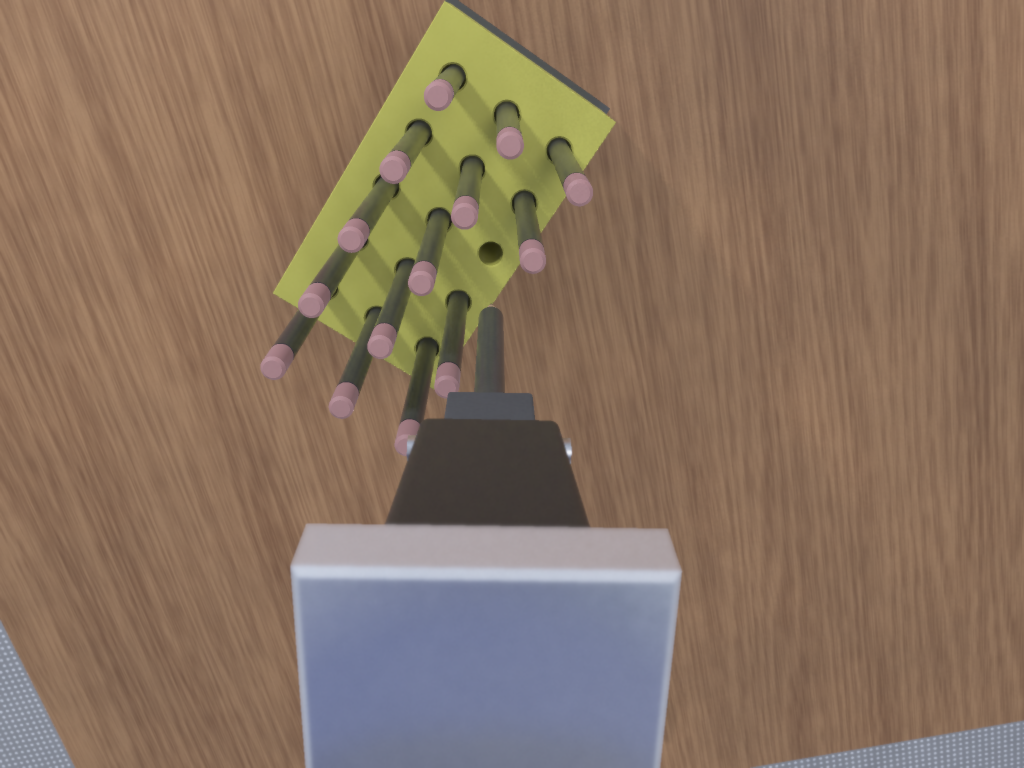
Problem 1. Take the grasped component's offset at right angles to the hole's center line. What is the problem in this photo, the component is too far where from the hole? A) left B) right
B

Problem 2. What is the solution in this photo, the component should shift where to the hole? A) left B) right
A

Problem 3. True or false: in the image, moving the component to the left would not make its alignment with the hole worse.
True
